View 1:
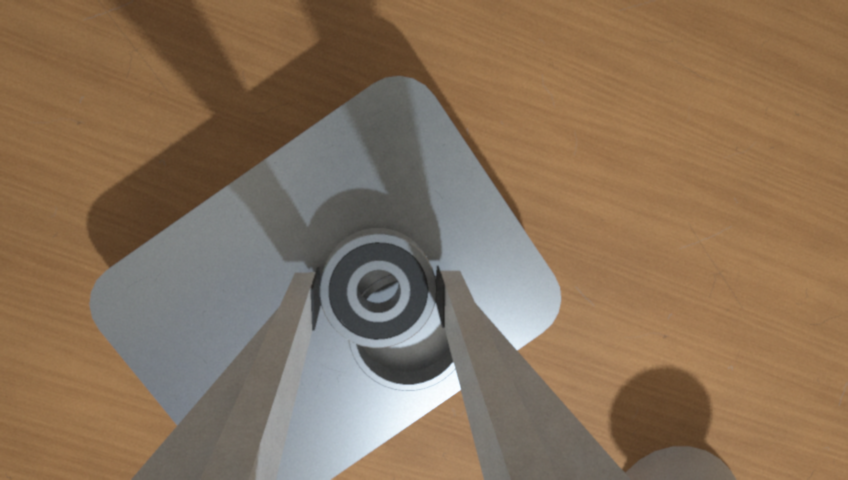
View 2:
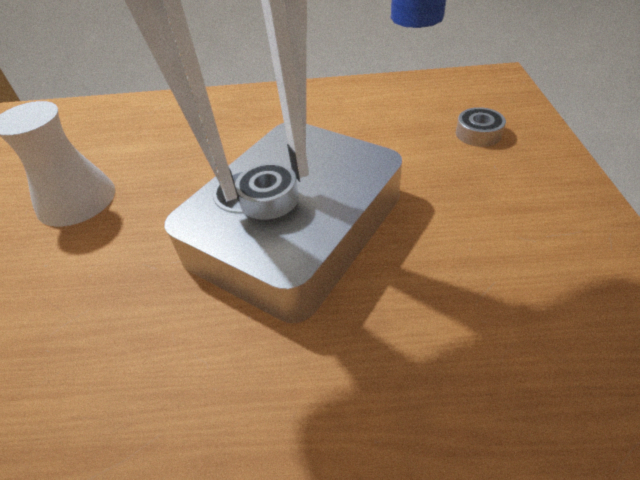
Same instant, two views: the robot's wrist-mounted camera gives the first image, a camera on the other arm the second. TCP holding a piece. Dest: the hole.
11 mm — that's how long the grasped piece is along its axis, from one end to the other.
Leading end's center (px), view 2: (269, 198)
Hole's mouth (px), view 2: (245, 189)

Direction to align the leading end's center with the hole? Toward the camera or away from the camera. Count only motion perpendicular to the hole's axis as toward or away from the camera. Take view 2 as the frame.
Away

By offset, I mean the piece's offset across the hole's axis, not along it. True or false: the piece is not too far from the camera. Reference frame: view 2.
True

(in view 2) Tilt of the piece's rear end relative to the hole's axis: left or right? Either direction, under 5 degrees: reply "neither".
neither
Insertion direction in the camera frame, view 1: [-0.07, -0.12, 0.99]
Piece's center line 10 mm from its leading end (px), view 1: (378, 290)
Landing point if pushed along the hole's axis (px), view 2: (270, 201)
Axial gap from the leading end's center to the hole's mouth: 0.16 cm
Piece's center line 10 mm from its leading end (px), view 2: (265, 183)
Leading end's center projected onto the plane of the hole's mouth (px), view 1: (377, 281)
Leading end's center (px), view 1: (377, 282)
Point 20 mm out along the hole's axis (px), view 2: (237, 157)
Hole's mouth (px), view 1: (409, 332)
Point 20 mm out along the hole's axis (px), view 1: (413, 355)
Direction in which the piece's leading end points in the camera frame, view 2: [0.09, 0.69, 0.72]
